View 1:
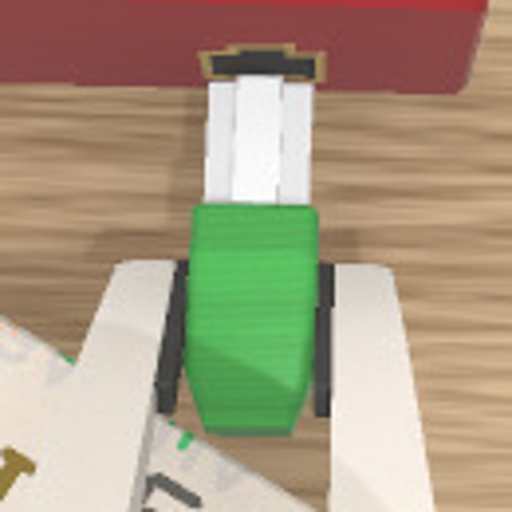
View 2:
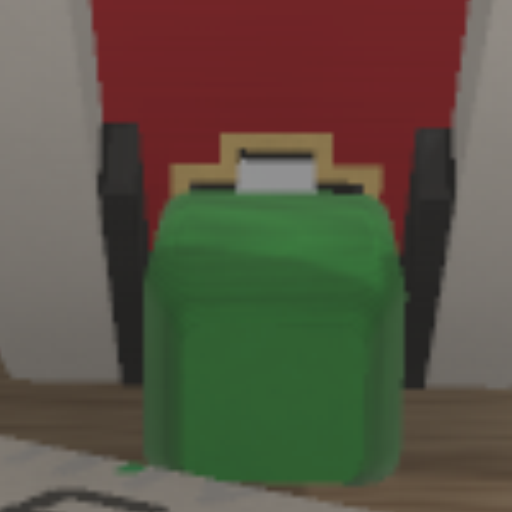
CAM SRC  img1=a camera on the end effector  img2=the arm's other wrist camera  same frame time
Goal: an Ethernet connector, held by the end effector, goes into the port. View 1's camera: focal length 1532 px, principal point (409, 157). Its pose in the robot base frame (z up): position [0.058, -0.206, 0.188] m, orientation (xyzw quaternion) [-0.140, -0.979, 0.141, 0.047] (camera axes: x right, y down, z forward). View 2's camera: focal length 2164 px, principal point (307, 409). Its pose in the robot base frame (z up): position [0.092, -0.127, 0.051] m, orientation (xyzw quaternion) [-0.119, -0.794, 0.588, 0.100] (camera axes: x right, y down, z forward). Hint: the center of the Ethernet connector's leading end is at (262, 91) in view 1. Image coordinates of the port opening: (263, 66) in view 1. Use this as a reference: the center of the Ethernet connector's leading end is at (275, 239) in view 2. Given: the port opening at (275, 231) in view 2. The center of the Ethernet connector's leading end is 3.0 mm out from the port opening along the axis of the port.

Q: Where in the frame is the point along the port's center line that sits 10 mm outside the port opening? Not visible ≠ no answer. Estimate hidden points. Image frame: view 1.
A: (260, 148)
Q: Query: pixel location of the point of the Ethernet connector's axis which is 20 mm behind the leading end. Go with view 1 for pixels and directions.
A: (255, 260)
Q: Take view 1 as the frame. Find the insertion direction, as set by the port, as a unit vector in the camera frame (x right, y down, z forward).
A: [0.01, -0.96, 0.29]
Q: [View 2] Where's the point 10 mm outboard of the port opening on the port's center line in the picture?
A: (275, 263)
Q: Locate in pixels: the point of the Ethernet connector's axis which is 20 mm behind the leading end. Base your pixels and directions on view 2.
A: (274, 312)
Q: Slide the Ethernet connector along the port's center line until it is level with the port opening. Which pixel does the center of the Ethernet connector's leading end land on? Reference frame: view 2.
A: (275, 230)
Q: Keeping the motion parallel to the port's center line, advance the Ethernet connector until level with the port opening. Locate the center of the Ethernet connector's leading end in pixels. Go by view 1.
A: (263, 66)
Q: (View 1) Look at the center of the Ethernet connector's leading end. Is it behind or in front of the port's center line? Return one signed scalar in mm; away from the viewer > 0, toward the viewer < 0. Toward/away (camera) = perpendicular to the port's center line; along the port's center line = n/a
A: -0.1
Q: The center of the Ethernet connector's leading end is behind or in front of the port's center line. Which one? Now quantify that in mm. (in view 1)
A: in front, 0.1 mm
